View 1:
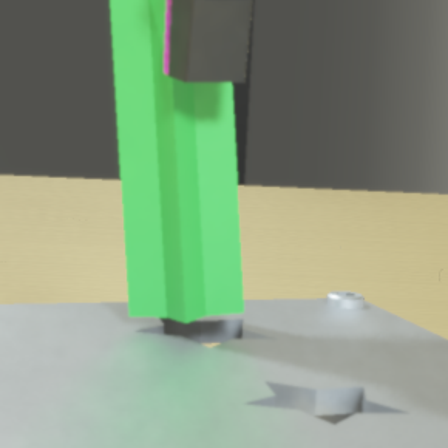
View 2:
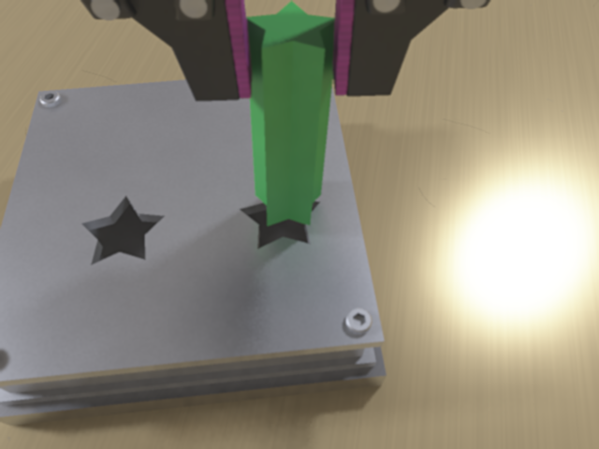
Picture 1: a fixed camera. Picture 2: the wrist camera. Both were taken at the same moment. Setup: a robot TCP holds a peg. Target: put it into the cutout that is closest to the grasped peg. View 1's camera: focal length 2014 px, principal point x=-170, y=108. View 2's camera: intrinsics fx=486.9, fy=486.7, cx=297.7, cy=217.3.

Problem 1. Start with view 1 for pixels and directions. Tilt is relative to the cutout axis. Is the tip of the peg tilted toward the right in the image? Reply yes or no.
yes
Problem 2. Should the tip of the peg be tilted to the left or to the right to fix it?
The tip should be tilted to the left.
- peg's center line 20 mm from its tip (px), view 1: x=180, y=196
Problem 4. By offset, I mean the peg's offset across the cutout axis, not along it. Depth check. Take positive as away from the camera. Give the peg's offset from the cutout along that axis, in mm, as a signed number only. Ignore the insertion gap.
+1
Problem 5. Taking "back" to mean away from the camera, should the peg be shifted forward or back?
forward
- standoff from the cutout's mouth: 3 mm
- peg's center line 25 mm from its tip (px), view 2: x=289, y=138
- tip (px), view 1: x=186, y=311
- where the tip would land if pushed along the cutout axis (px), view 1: x=185, y=327
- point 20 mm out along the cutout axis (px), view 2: x=277, y=173
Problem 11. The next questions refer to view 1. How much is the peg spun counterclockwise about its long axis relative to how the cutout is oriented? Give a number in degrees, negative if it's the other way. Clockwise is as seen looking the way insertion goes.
-4
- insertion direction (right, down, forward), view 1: [-0.03, 0.99, 0.12]
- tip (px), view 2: x=288, y=203
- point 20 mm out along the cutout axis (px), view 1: x=210, y=215
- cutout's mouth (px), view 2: x=281, y=216
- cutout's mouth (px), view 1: x=204, y=330
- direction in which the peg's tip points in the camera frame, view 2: [-0.03, 0.63, 0.78]
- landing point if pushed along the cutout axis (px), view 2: x=288, y=208
